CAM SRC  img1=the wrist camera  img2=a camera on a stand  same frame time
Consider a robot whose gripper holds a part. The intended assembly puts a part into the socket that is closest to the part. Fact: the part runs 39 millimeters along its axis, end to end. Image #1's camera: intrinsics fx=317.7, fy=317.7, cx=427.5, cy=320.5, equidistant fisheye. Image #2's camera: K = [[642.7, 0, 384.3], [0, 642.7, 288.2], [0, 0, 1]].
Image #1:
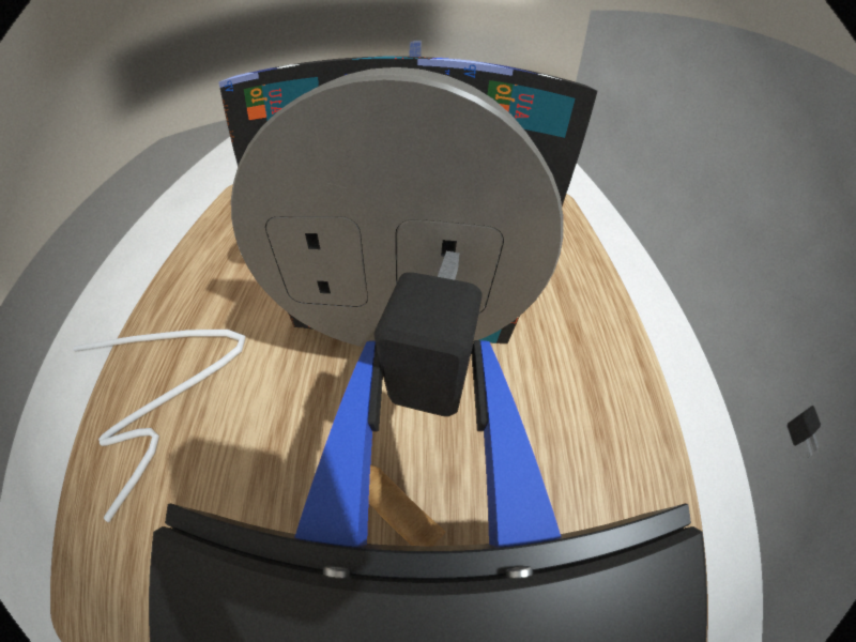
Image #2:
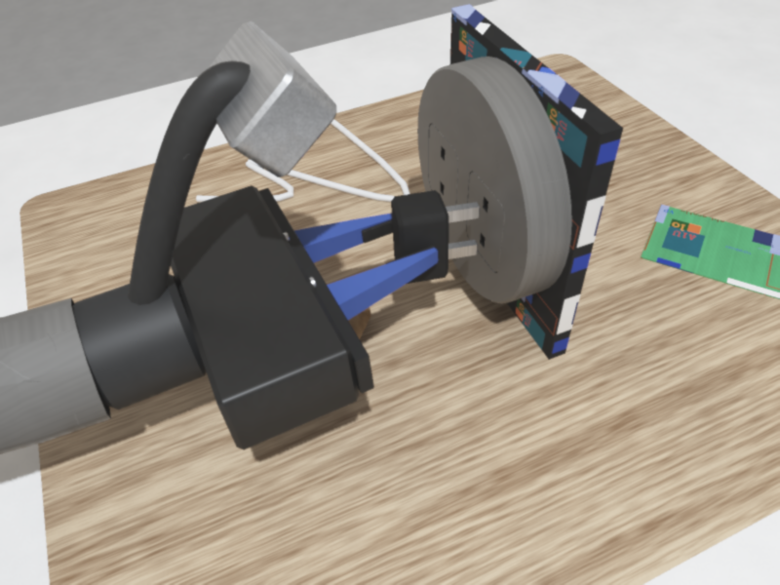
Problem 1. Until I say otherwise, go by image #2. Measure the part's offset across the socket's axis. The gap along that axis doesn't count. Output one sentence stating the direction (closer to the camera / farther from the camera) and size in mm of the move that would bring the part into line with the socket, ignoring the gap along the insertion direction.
Move it 1.0 mm farther from the camera.
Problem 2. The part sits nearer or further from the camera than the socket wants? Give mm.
Nearer, 1.0 mm.
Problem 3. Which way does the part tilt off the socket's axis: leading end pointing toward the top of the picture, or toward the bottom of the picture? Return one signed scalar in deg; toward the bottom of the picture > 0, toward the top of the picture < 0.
8.3
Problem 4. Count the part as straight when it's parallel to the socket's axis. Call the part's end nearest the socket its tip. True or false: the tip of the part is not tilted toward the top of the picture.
True
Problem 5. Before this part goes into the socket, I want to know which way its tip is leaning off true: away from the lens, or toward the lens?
Toward the lens
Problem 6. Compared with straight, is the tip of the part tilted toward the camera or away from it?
The tip is tilted 8.4° toward the camera.
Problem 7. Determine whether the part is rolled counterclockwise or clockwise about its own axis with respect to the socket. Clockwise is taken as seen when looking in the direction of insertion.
counterclockwise
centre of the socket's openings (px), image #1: (445, 273)
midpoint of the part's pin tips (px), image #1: (450, 284)
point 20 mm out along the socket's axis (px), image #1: (444, 318)
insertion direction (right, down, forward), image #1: [0.05, -0.78, 0.63]
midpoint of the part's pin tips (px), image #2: (477, 229)
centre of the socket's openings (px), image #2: (483, 223)
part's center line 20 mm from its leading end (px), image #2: (435, 235)
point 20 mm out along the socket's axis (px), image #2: (445, 234)
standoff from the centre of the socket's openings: 4.4 mm
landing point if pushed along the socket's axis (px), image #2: (485, 226)
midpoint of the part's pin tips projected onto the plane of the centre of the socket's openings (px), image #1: (450, 275)
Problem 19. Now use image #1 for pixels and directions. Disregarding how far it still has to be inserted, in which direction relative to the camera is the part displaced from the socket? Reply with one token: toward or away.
away
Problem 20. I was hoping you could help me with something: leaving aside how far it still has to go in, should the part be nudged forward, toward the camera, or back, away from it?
forward
